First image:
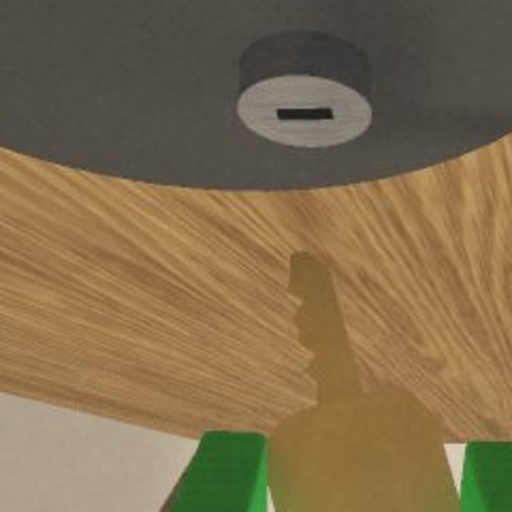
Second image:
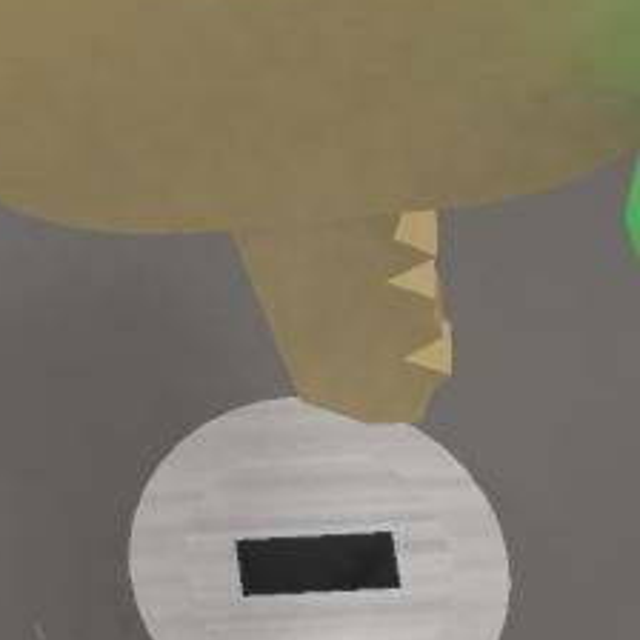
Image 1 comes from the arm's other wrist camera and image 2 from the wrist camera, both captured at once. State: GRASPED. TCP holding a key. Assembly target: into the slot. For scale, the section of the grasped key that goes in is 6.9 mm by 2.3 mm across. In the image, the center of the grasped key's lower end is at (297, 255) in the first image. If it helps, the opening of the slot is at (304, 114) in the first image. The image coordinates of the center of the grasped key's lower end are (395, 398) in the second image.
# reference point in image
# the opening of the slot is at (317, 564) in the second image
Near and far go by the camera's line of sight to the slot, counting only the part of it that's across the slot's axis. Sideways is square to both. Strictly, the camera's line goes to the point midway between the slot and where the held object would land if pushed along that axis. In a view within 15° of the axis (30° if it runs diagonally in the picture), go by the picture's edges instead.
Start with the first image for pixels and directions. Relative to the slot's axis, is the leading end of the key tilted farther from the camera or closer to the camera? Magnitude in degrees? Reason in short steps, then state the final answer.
If it were straight, the key would be seen about 71° from end-on
It's seen about 69° from end-on
Its tail end leans 71 - 69 = 2° closer to the camera, so its leading end points farther from the camera
So: farther, 2°
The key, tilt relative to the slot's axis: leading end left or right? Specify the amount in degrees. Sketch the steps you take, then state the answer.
Leading end at (297, 255)
30 mm back along its center line: (356, 470)
If it were straight, that would be at (288, 478)
The difference has a component of 67.5 px right
At about 7.65 px/mm, that's 67.5 / 7.65 = 8.8 mm
Its tail end leans asin(8.8 / 30) = 17° that way, so its leading end points left
So: left, 17°
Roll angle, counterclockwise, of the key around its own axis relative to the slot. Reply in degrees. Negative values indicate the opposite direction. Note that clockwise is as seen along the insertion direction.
-7
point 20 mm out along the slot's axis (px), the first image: (298, 257)
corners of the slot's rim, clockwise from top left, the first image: (275, 109), (331, 107), (334, 119), (279, 120)
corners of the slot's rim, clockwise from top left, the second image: (234, 540), (392, 531), (401, 588), (242, 597)
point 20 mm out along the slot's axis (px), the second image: (393, 395)
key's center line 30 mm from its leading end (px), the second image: (280, 53)
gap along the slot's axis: 19.7 mm
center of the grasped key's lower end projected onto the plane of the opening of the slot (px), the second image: (320, 564)
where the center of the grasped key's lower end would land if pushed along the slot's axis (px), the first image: (303, 114)
